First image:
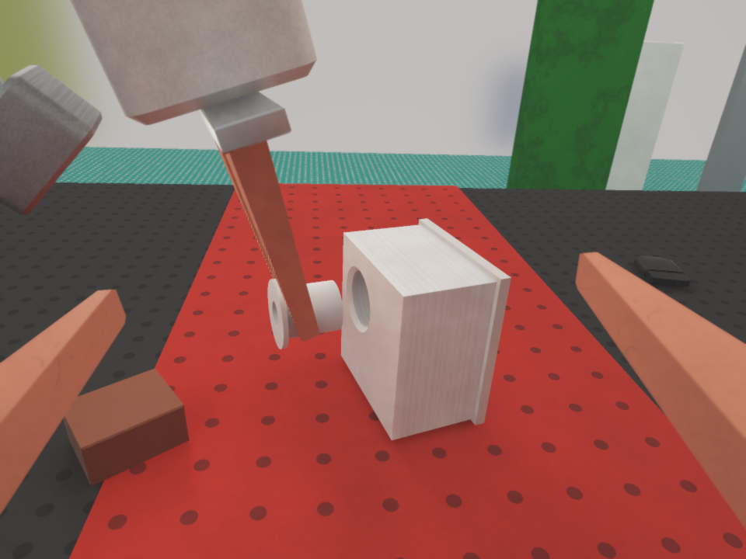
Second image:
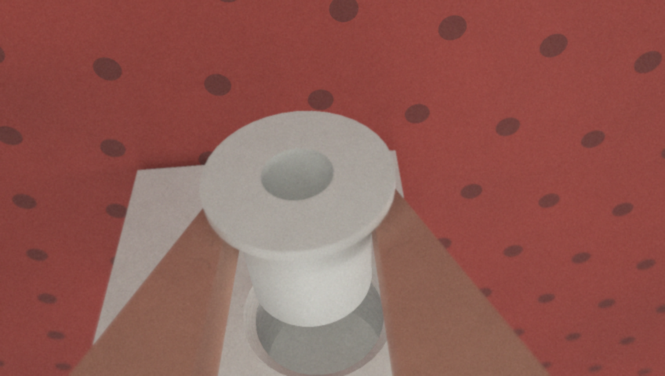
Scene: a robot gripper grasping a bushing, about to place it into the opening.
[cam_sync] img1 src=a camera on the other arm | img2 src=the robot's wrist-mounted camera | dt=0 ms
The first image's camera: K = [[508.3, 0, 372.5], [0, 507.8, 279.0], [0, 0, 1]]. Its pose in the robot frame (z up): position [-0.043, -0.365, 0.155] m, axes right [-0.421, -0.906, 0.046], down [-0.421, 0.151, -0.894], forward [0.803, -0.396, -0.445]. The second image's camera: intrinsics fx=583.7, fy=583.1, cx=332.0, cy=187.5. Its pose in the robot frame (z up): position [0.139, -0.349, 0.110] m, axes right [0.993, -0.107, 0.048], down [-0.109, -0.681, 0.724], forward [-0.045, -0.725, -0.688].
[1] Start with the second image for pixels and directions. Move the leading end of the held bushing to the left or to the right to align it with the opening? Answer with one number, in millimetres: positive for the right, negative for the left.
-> 0.3
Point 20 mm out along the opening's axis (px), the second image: [309, 242]
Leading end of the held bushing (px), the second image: [312, 273]
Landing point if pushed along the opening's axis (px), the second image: [316, 304]
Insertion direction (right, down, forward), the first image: [0.92, -0.13, 0.36]
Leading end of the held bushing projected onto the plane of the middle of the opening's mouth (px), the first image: [357, 301]
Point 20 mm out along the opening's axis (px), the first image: [311, 306]
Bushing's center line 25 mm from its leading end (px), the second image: [297, 173]
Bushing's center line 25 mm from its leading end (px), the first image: [275, 314]
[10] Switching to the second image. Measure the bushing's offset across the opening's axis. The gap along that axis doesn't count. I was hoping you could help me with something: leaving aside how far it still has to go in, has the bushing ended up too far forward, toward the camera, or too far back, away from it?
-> back
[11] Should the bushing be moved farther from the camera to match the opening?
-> No
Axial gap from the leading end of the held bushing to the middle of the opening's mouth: 10.2 mm
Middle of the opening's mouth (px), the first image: [357, 299]
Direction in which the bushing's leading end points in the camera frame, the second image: [0.06, 0.68, 0.73]
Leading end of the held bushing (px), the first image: [334, 305]
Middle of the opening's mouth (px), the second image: [318, 308]
